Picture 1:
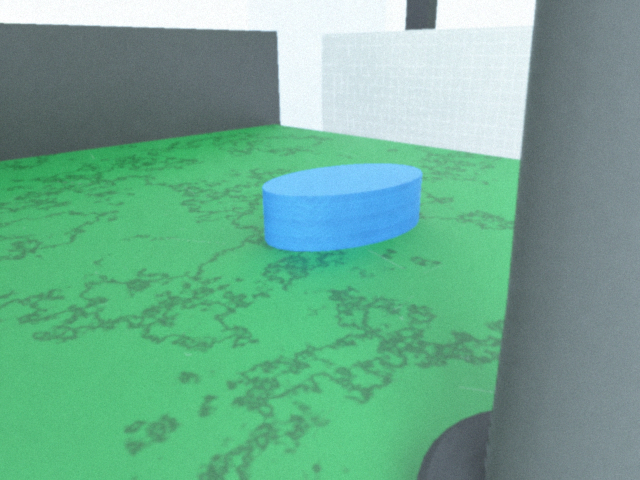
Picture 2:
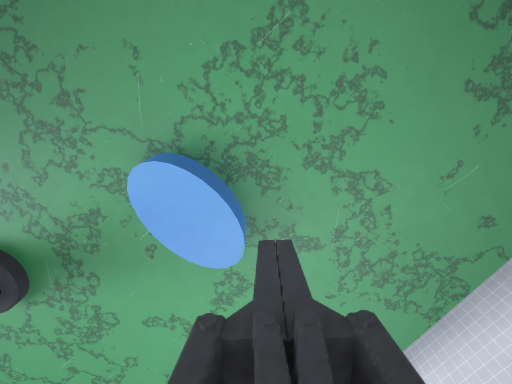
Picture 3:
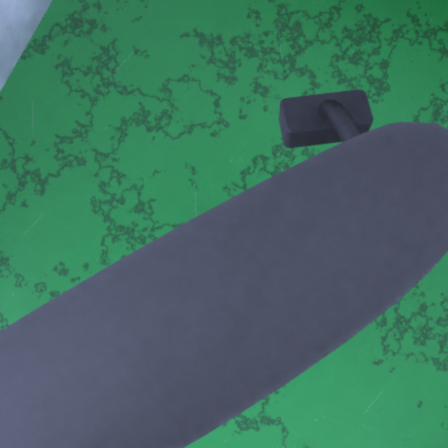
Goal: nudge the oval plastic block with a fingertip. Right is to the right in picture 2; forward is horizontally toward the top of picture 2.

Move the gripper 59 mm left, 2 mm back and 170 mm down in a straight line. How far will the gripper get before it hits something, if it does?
About 157 mm
